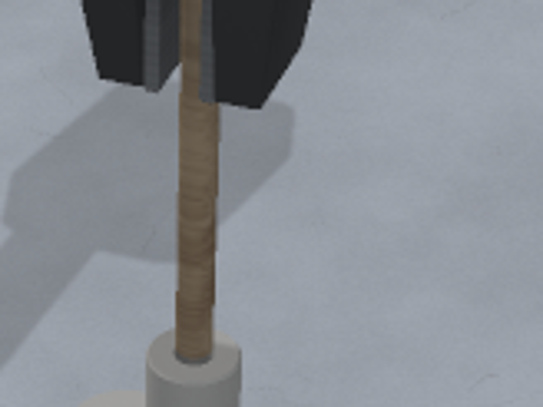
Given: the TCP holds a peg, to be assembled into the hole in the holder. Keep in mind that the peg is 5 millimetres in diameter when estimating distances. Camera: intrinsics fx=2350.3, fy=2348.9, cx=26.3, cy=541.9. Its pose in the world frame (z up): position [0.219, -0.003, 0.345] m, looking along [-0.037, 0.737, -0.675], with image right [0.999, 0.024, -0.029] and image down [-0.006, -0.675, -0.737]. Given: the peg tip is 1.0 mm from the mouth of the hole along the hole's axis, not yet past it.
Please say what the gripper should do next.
It's lined up and straight, so guide it straight in.

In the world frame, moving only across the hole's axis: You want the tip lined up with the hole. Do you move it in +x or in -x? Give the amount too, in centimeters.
0.00 cm

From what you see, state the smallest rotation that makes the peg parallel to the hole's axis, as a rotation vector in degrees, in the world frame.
[0, 0, 0]

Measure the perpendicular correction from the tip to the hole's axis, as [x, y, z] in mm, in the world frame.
[0.0, 0.0, 0.0]

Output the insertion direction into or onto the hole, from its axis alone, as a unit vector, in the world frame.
[0.00, 0.00, -1.00]

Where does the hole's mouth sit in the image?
(194, 353)

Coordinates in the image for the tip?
(194, 347)

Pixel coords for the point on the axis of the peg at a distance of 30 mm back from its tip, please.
(198, 156)

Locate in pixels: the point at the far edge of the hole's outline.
(194, 340)

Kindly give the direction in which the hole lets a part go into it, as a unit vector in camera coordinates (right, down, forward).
[0.03, 0.74, 0.67]

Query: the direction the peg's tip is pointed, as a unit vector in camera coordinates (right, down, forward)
[0.03, 0.74, 0.67]

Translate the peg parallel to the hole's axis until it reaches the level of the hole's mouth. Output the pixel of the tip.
(194, 353)

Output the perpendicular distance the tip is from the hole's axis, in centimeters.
0.00 cm
